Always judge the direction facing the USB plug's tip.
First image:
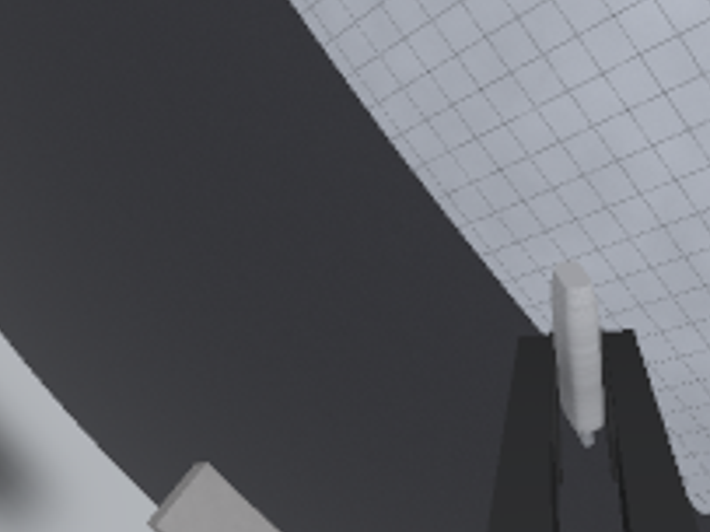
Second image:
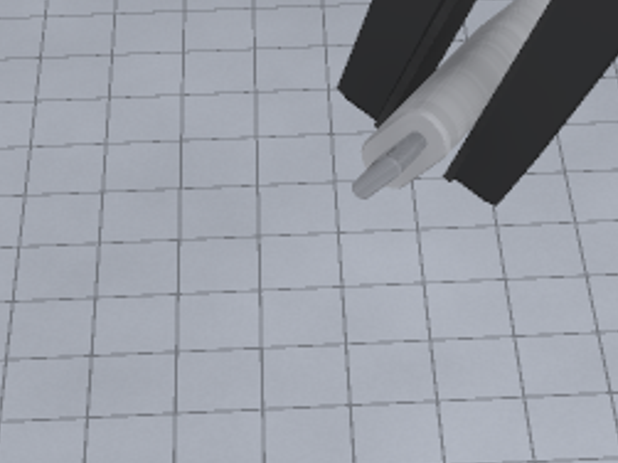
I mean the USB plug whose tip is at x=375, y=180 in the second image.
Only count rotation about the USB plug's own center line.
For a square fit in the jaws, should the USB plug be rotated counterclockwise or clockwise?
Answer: Counterclockwise
